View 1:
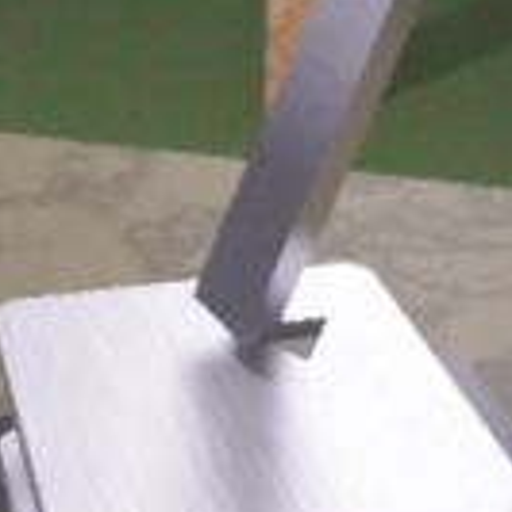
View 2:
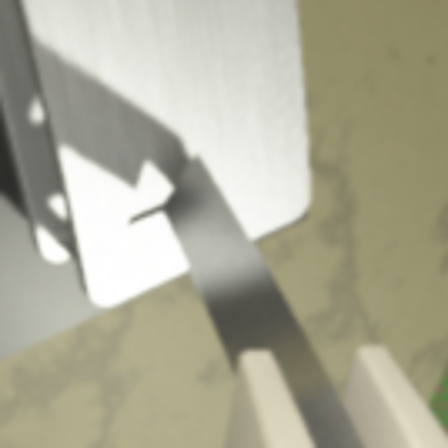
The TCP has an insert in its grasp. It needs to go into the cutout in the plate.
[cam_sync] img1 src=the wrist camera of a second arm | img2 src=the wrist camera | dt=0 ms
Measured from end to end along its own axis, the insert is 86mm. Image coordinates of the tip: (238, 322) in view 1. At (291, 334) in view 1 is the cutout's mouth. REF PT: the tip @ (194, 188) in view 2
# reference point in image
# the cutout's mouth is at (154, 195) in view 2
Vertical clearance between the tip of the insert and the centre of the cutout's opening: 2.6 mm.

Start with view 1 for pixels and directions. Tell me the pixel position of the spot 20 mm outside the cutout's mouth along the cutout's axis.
(295, 194)

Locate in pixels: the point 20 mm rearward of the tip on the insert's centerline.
(297, 186)

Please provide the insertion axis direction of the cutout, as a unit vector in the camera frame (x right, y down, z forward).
[-0.06, 0.91, 0.41]

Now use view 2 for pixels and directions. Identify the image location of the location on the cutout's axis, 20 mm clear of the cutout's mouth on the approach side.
(221, 240)

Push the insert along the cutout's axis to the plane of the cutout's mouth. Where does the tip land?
(186, 183)

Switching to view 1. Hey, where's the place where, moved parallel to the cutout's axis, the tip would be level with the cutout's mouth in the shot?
(238, 340)

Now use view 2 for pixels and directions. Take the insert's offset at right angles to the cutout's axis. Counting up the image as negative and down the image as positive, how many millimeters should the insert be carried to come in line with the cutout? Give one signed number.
+5 mm

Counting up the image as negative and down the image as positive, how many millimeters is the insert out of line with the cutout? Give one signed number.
-5 mm

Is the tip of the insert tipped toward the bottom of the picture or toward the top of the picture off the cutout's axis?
up

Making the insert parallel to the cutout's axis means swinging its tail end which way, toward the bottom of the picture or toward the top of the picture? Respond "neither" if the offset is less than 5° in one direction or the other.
up

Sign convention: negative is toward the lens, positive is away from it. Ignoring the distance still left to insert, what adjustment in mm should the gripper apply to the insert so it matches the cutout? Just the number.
-5

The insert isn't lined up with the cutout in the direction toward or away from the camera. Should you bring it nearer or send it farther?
Nearer

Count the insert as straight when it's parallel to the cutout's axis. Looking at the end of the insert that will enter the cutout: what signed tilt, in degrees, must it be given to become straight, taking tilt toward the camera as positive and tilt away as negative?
15°

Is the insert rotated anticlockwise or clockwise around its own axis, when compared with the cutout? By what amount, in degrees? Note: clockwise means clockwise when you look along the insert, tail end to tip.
11° clockwise

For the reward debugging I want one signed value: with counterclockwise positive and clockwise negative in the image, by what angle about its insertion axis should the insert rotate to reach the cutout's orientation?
11°
